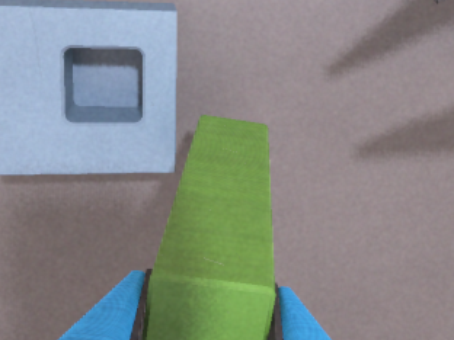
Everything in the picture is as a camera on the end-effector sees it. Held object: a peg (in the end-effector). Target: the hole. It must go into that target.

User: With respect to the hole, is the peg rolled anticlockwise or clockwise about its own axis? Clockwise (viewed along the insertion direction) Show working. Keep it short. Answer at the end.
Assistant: Across its tip, its midline runs from (197, 146) to (260, 155)
Matched to the hole, that would run from (197, 150) to (261, 152)
So it's rolled about 7° clockwise
Answer: clockwise
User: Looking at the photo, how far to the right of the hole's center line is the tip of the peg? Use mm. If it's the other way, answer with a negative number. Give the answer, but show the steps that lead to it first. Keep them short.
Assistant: Tip at (229, 151), hole at (103, 86)
Gap along the axis ≈ 5.4 mm
Pushed straight in, it lands at (227, 146)
Its miss has a component of 121.3 px to the right
Scale that way ≈ 3.13 px/mm
Offset = 121.3 / 3.13 = 38.8 mm
Answer: 38.8
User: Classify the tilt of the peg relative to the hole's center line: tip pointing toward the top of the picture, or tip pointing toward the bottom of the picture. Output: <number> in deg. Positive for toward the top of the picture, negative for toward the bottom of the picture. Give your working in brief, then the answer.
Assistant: Tip at (229, 151)
50 mm back along its center line: (221, 212)
If it were straight, that would be at (249, 205)
The difference has a component of 5.8 px toward the bottom of the picture
At about 3.65 px/mm, that's 5.8 / 3.65 = 1.6 mm
Its back end leans asin(1.6 / 50) = 2° that way, so its tip points toward the top of the picture
Answer: 2
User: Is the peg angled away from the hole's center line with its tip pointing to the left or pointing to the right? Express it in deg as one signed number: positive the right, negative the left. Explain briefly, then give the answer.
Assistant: Tip at (229, 151)
50 mm back along its center line: (221, 212)
If it were straight, that would be at (249, 205)
The difference has a component of 27.9 px to the left
At about 3.88 px/mm, that's 27.9 / 3.88 = 7.2 mm
Its back end leans asin(7.2 / 50) = 8° that way, so its tip points to the right
Answer: 8
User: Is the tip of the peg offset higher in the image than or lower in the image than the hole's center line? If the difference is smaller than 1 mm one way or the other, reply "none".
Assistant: lower
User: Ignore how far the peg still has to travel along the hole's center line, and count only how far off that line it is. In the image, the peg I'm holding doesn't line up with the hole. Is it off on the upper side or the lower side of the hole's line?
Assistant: lower
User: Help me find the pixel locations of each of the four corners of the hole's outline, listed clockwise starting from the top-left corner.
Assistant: (62, 48), (142, 49), (142, 123), (64, 123)
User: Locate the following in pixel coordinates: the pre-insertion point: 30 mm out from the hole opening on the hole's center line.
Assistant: (96, 107)
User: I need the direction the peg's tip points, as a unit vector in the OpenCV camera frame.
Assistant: [-0.05, -0.26, 0.96]
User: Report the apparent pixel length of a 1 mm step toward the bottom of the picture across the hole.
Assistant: 3.1
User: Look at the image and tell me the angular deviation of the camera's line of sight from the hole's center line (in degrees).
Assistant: 12
